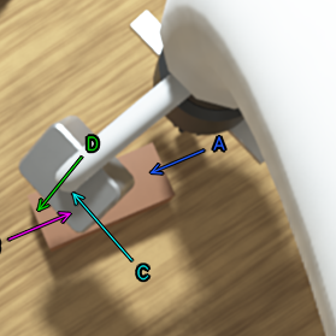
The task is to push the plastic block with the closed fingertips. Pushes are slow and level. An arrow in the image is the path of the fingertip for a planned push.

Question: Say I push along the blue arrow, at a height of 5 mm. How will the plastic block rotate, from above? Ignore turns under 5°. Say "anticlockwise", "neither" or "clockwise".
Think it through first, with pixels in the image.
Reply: The push goes from (203, 150) to (151, 172).
In the image, it goes mostly left.
The center of mass is at (100, 198).
The push's line passes through the center of mass.
Pushing left, through the center of mass, slides it with almost no turn.
Answer: neither
